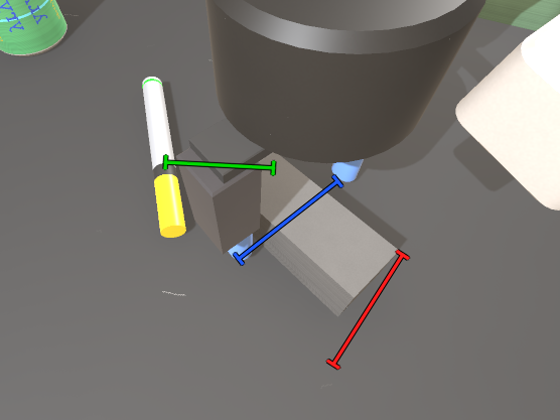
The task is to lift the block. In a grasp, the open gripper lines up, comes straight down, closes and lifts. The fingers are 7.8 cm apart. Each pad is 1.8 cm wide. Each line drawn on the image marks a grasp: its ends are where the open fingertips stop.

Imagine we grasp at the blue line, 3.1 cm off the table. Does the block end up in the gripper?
Yes
